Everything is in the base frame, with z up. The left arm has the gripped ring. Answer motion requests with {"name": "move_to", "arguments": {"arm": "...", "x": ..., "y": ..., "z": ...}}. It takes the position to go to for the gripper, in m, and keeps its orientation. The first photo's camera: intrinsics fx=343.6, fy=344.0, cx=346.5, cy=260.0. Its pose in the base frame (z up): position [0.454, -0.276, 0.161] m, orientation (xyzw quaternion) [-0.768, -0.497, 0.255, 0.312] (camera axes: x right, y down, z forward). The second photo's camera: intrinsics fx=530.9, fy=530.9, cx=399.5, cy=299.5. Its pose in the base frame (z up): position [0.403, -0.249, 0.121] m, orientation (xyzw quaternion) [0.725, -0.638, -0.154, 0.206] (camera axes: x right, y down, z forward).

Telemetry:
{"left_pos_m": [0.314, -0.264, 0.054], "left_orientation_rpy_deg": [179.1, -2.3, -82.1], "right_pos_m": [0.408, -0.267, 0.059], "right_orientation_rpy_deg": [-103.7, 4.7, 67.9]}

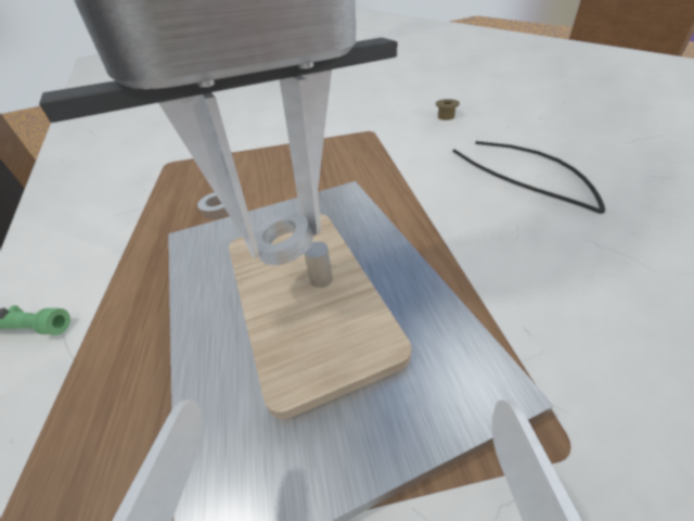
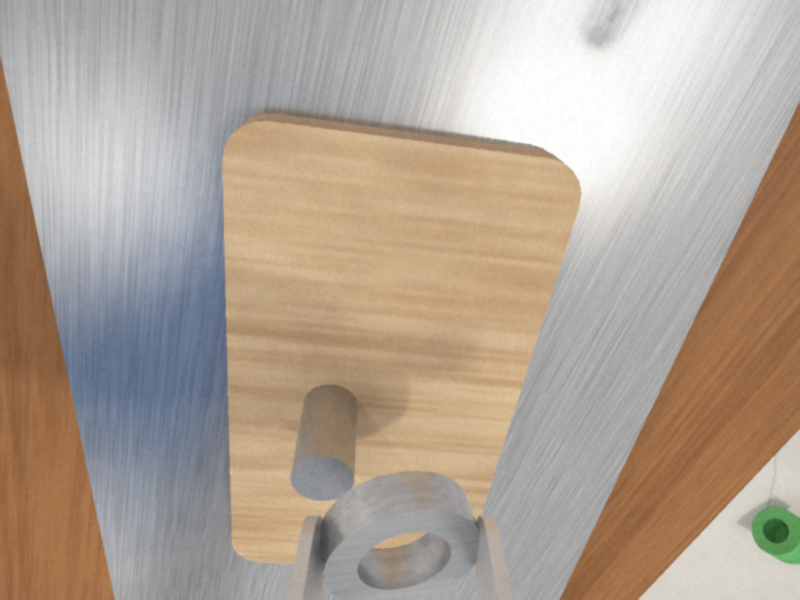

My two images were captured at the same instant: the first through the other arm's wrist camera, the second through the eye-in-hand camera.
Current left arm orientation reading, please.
[179.1, -2.3, -82.1]
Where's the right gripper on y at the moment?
-0.267
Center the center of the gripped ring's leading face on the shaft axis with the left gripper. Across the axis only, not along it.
{"name": "move_to", "arguments": {"arm": "left", "x": 0.312, "y": -0.249, "z": 0.054}}
